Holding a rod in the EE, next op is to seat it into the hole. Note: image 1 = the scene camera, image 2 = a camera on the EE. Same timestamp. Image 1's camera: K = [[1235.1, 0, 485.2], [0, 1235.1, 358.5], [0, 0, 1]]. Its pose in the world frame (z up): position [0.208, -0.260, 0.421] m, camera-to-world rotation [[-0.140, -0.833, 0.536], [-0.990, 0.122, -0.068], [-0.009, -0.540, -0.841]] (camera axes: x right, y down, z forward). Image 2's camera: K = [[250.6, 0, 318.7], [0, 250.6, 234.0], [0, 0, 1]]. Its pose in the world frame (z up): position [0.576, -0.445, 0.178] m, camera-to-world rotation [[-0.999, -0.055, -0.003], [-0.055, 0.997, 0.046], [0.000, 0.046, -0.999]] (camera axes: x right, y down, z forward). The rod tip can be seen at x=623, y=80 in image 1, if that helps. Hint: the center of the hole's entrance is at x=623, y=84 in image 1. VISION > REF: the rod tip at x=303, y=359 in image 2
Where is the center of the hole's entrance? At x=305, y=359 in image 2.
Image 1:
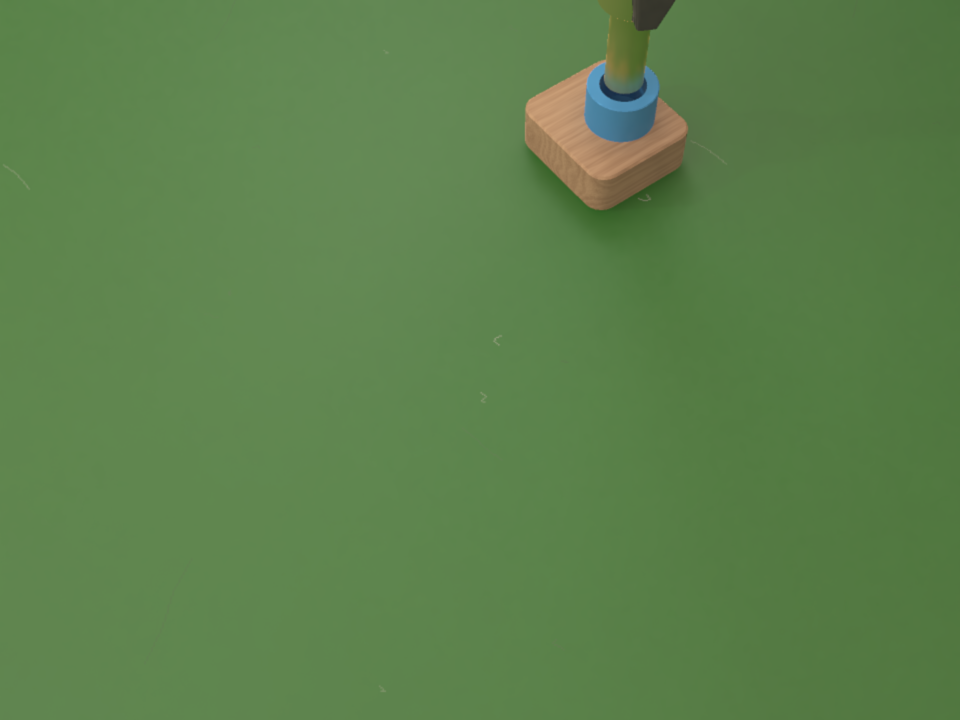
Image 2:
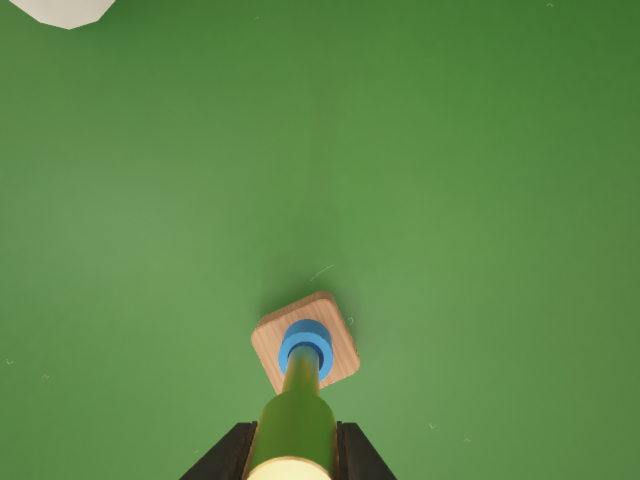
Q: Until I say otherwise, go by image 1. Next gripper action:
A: It's lined up and straight, so guide it straight in.
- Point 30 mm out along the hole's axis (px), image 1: x=629, y=30
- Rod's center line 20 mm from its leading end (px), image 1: x=627, y=45
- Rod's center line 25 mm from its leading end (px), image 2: x=300, y=389
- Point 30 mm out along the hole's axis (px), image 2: x=302, y=396
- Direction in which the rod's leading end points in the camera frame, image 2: [-0.01, -0.05, 1.00]
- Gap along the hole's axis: 1.2 mm
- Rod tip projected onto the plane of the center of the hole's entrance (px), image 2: x=303, y=358
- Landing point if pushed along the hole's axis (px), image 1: x=623, y=82
